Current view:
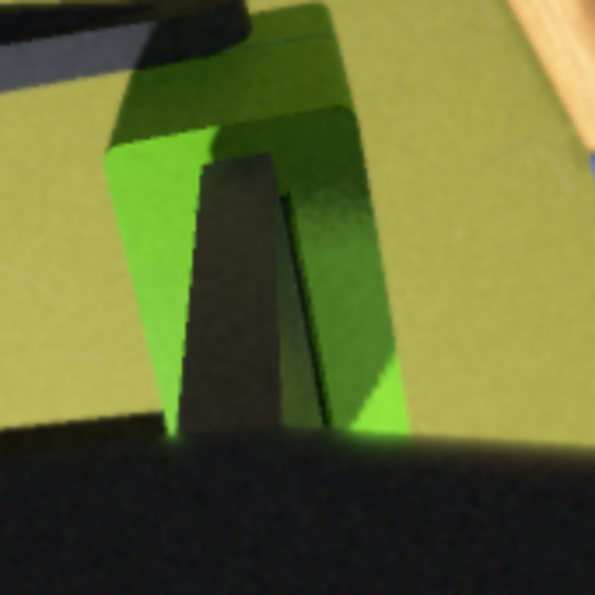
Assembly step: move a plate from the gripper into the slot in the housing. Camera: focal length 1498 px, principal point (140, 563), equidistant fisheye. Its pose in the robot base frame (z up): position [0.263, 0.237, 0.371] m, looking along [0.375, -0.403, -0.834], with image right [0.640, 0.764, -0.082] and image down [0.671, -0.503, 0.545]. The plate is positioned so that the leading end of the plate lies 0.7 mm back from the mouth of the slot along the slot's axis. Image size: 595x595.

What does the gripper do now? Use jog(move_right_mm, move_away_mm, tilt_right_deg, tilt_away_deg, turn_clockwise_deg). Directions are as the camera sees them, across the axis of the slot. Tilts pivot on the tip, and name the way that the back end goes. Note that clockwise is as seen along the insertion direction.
jog(0.5, 4.5, 0, 0, 0)
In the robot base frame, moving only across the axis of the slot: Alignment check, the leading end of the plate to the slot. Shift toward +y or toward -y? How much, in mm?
2 mm -y
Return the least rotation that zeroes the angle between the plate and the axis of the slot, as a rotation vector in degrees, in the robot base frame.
[0, 0, 0]
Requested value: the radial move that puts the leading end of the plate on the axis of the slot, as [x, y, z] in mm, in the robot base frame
[3.9, -2.3, 0.0]
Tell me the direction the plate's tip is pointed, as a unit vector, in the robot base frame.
[-0.01, -0.02, -1.00]
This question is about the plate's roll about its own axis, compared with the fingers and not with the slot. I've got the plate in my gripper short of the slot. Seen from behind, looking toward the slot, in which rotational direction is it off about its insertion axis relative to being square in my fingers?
Counter-clockwise
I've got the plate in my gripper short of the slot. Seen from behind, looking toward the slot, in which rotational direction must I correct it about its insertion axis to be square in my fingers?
Clockwise
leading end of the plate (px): (269, 321)
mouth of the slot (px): (277, 371)
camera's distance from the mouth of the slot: 11.7 cm
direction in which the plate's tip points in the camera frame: [0.07, -0.54, 0.84]
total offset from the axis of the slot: 5 mm
